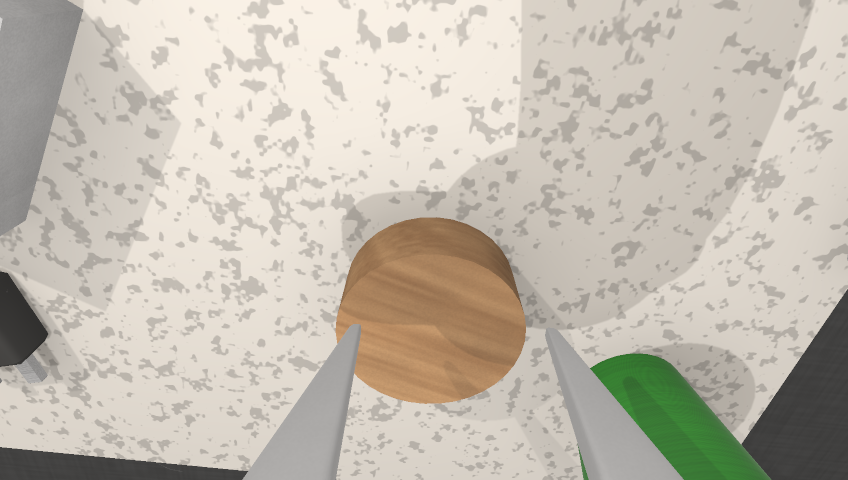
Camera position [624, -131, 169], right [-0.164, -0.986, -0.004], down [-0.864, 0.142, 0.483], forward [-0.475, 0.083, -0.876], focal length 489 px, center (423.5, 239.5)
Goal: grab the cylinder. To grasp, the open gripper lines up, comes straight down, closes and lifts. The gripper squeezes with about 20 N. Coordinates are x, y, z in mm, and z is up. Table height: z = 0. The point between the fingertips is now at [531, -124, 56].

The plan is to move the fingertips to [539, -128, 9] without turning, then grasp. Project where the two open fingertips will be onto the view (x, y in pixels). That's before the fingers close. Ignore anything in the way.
[382, 230] and [528, 233]

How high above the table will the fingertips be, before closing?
9 mm

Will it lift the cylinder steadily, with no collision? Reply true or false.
false
